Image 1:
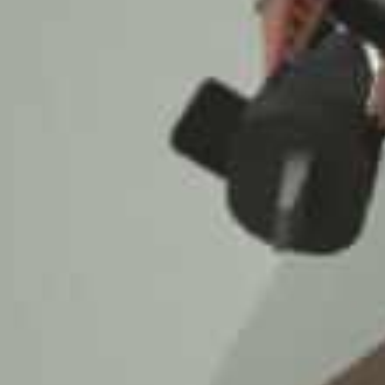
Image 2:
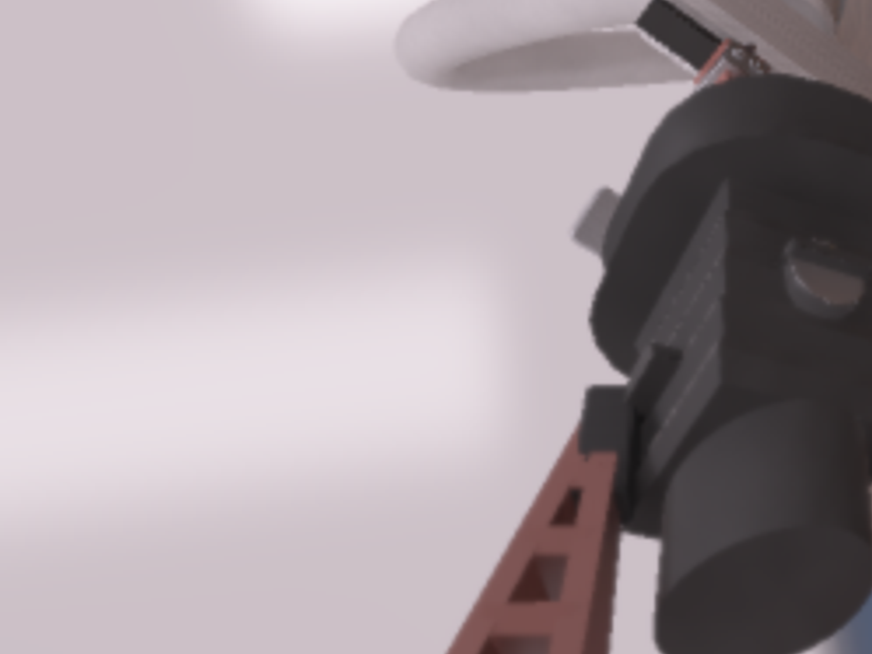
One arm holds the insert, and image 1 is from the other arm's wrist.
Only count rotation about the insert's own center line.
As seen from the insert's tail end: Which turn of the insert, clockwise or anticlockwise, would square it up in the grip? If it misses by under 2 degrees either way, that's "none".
anticlockwise
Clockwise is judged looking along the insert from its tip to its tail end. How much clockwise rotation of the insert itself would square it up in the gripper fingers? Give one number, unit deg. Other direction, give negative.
25
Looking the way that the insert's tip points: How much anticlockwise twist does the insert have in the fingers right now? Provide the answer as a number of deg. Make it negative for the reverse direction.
-25
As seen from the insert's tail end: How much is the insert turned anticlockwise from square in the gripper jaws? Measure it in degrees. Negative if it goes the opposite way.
-25
